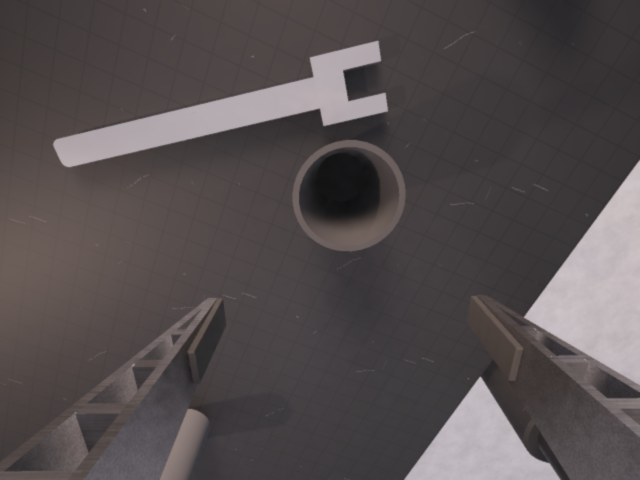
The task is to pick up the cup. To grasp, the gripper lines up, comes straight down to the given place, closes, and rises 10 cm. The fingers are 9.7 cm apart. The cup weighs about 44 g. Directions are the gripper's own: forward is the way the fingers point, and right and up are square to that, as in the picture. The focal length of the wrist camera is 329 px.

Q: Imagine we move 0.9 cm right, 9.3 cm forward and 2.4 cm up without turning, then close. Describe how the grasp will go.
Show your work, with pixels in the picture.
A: Open fingertips: (273, 200) and (425, 198)
Their height above the table: 5.1 cm
Way in: clear.
The fingers overlap it by 2.6 cm from their tips.
Width at the pads: 6.1 cm
Once gripped, the pads press on it head-on.
Weight: about 44 g
Center of mass: (343, 185), 0.6 cm horizontally from the middle of where it's gripped
The pads can hold that.
Answer: It's held firmly, and lifts cleanly.

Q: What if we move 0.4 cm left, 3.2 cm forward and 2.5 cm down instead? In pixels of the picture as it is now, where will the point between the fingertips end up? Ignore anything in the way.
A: (333, 318)

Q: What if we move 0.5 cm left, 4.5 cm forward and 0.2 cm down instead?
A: (330, 268)

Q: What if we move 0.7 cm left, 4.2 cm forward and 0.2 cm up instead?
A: (326, 262)

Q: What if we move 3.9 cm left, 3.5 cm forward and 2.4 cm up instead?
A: (259, 227)
